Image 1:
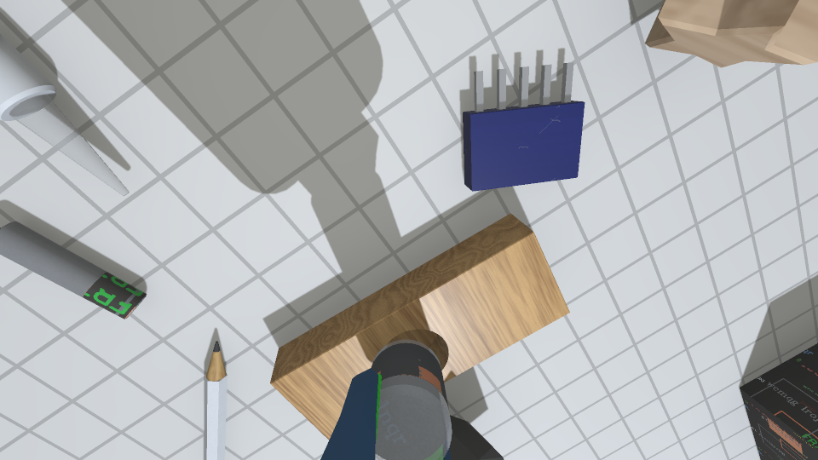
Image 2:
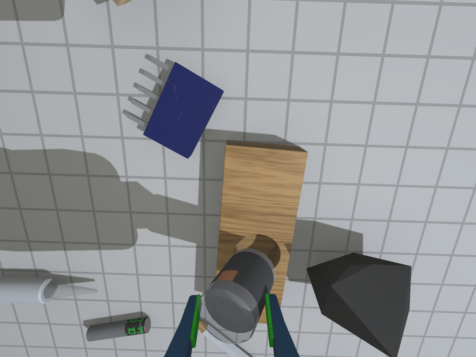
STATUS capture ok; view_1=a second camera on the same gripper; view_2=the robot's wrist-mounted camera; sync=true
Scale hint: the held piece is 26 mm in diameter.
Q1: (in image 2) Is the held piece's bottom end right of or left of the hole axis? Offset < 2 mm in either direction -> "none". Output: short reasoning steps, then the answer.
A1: Leading end at [253, 268], hole at [257, 255]
Gap along the axis ≈ 6.8 mm
Pushed straight in, it lands at [252, 260]
Its miss has a component of 5.1 px left
Scale that way ≈ 1.73 px/mm
Offset = 5.1 / 1.73 = 2.9 mm
Answer: left
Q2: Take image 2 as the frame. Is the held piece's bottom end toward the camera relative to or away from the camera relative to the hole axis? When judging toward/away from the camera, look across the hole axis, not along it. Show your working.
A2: Image 2: leading end at [253, 268], hole at [257, 255]
Image 1: leading end at [406, 372], hole at [415, 358]
Let g be the gap along the axis, d the offset away from image 2's camera, and s the offset to the right in image 2
s ≈ -2.9 mm
In image 2 it looks 6.6 mm out along the axis: 0.56 g + 0.83 d + 0.01 s = 6.6
In image 1 it looks -4.4 mm across the axis (right is positive): -0.87 d + 0.49 s = -4.4
Solving: g = 6.8 mm, d = 3.4 mm
Answer: away
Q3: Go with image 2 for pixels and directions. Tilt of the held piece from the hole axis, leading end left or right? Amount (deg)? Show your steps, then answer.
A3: Leading end at [253, 268]
30 mm back along its center line: [231, 304]
If it were straight, that would be at [256, 311]
The difference has a component of 24.4 px left
At about 2.28 px/mm, that's 24.4 / 2.28 = 10.7 mm
Its rear end leans asin(10.7 / 30) = 21° that way, so its leading end points right
Answer: right, 21 degrees
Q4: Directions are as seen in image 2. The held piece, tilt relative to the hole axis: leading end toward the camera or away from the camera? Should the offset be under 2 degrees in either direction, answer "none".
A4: away
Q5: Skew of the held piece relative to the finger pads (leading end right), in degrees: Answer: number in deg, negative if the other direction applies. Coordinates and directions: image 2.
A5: 21
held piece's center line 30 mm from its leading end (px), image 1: [404, 416]
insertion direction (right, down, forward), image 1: [-0.16, -0.37, 0.92]
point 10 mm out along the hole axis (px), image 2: [258, 266]
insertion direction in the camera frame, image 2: [0.01, -0.30, 0.96]
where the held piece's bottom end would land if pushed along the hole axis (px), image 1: [403, 359]
